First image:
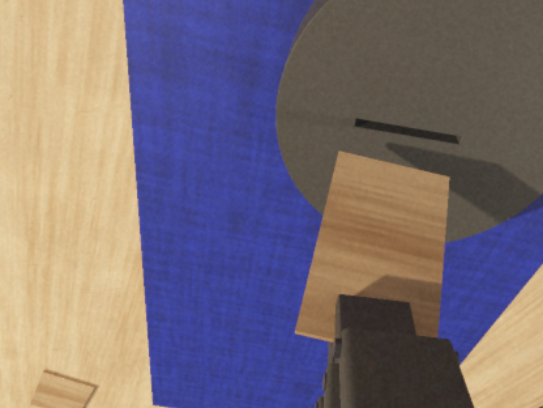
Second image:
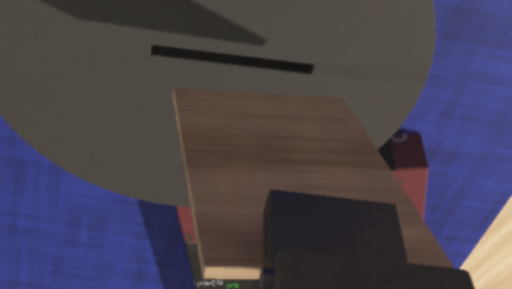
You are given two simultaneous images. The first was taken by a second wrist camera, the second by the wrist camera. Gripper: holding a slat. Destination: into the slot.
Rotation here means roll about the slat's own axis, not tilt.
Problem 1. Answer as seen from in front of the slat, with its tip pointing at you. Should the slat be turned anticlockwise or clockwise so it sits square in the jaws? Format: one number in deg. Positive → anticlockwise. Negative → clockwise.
-1
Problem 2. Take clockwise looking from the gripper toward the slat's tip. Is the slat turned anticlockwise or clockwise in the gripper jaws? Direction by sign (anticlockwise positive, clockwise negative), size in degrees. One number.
-1
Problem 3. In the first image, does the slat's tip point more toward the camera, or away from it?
Away
